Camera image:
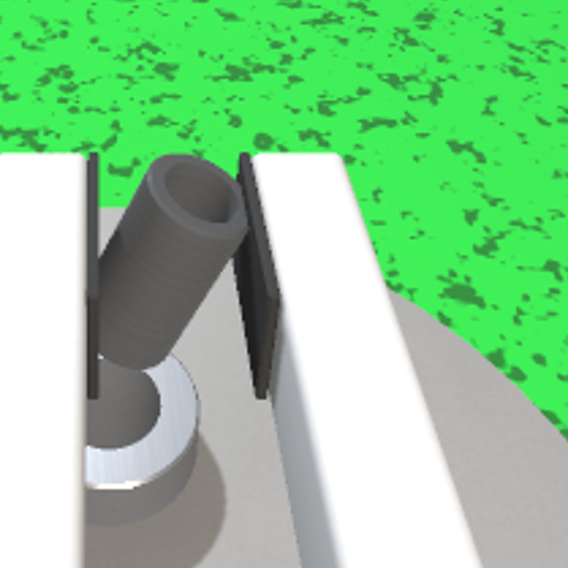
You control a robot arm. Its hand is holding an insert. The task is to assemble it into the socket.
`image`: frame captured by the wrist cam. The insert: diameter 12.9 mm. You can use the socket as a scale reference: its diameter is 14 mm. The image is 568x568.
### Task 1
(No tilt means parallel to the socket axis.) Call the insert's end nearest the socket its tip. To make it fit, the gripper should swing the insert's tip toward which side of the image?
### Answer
Right
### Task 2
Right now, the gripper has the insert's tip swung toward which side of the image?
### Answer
Left
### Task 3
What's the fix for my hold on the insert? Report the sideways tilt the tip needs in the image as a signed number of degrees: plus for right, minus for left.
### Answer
21°
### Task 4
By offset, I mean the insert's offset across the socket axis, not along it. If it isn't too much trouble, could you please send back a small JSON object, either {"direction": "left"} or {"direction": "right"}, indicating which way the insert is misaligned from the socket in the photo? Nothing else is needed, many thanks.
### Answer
{"direction": "right"}
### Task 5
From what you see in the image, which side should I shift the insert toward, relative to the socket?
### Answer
The left
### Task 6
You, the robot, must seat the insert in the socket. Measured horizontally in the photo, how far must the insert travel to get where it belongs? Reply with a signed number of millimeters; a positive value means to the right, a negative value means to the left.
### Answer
-2 mm
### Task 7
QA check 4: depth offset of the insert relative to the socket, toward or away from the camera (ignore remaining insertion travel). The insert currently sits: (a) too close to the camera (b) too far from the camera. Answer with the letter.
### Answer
a
